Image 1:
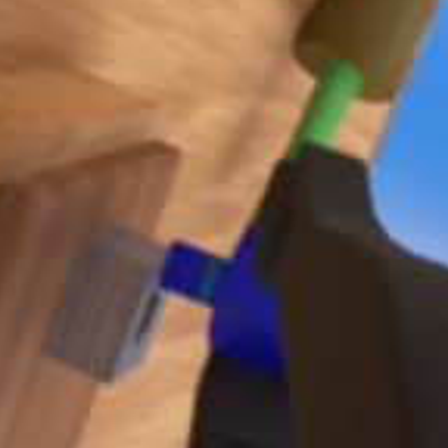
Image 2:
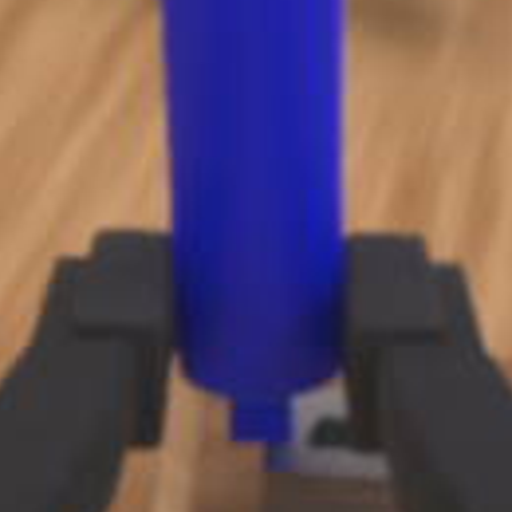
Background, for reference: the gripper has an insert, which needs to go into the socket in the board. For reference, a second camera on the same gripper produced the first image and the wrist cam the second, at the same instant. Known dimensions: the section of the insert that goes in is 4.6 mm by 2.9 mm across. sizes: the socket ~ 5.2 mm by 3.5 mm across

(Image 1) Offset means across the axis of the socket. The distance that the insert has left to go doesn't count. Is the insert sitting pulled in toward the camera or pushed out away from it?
Pulled in toward the camera, 2 mm.
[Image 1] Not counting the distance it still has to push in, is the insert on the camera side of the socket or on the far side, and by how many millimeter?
On the camera side, 2 mm.
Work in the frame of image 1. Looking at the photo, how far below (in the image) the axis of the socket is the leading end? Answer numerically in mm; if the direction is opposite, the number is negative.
-5
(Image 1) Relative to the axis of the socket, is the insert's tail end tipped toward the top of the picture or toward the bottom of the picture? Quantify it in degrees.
Up, 2°
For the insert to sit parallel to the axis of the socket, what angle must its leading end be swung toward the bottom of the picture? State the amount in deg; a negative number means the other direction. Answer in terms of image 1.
-2
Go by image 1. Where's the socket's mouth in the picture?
(147, 317)
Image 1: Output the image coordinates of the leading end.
(169, 260)
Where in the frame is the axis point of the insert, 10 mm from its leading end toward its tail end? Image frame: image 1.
(271, 301)
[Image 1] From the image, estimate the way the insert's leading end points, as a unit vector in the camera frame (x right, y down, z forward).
[-0.91, -0.32, 0.25]
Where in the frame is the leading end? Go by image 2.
(261, 430)
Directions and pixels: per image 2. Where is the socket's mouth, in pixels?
(341, 432)
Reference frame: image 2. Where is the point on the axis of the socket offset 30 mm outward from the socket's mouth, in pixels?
(357, 73)
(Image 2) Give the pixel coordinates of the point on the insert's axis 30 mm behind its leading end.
(252, 72)
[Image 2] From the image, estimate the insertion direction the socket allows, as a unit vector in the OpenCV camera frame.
[-0.01, 0.90, 0.43]
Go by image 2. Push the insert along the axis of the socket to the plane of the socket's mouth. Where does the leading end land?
(261, 433)
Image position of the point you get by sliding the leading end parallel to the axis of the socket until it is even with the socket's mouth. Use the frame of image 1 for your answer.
(167, 259)
